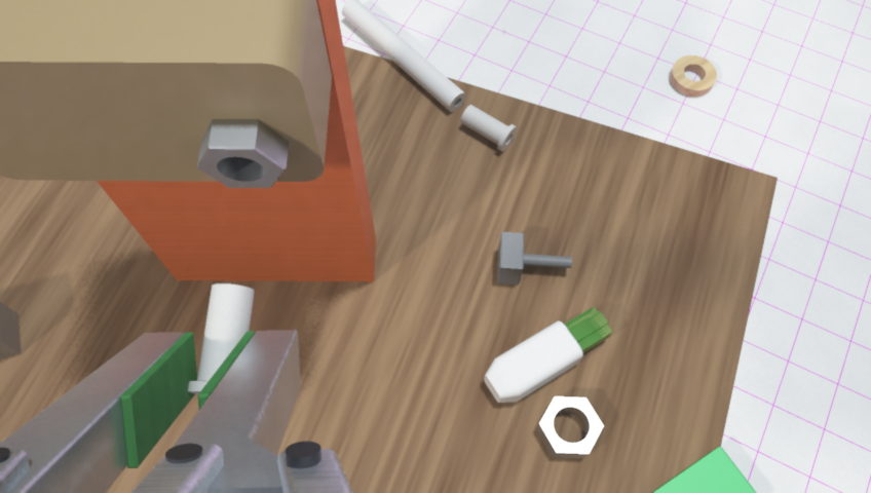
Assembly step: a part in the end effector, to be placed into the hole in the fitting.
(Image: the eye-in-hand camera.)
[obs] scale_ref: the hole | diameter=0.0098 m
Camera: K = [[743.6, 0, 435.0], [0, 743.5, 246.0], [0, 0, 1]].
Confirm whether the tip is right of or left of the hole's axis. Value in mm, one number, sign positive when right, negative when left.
1.8
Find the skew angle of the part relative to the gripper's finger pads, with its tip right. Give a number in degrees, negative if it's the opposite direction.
5
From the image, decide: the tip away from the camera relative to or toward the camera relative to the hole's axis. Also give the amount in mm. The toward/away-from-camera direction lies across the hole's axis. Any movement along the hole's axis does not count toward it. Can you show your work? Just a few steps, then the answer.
Tip at (233, 288), hole at (241, 169)
Gap along the axis ≈ 21.6 mm
Pushed straight in, it lands at (245, 199)
Its miss has a component of 28.6 px away from the camera
Scale that way ≈ 2.25 px/mm
Offset = 28.6 / 2.25 = 12.7 mm
Final answer: Away, 12.7 mm
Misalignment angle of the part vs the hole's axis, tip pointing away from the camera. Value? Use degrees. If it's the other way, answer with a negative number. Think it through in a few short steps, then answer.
Tip at (233, 288)
10 mm back along its center line: (226, 335)
If it were straight, that would be at (227, 333)
The difference has a component of 2.7 px away from the camera
At about 1.51 px/mm, that's 2.7 / 1.51 = 1.8 mm
Its tail end leans asin(1.8 / 10) = 10° that way, so its tip points toward the camera
Final answer: -10
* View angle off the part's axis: 79°
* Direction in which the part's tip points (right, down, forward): [0.07, -0.96, 0.27]
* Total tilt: 10°
